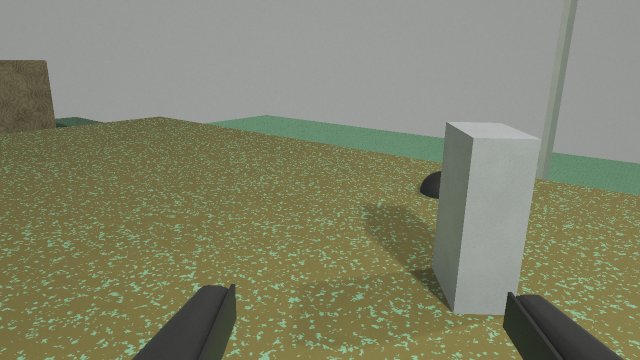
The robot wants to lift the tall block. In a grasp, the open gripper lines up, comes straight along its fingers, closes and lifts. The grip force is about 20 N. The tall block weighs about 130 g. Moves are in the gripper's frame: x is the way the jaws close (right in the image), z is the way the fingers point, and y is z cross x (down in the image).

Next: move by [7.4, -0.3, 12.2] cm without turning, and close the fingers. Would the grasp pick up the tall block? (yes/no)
yes
